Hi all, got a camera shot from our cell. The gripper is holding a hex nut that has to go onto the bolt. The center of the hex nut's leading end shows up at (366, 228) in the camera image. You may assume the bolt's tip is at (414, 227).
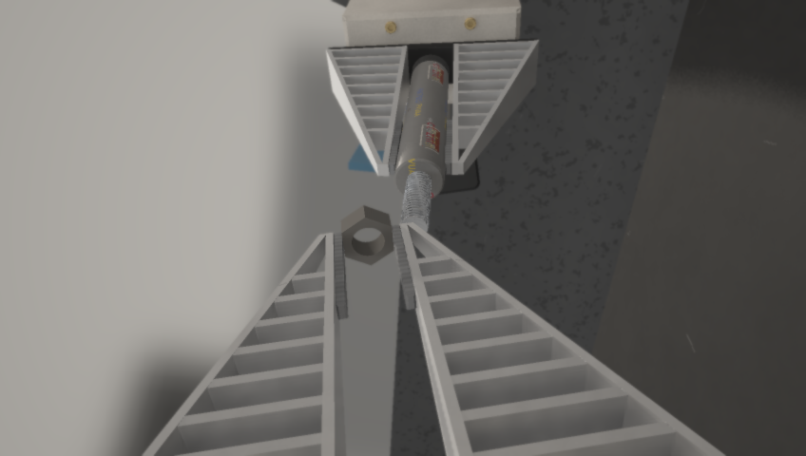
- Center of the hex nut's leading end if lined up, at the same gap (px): (413, 236)
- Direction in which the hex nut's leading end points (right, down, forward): [-0.13, -0.50, 0.85]
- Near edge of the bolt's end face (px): (416, 217)
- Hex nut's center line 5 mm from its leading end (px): (367, 238)
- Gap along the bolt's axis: 3.5 mm
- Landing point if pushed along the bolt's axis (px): (368, 220)
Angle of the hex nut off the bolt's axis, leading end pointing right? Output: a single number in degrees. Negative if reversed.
-11
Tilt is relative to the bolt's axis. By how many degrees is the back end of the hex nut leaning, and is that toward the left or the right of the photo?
11°, toward the right.
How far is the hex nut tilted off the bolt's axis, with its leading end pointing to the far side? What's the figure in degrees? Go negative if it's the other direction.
9
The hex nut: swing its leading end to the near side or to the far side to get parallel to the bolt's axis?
Near side
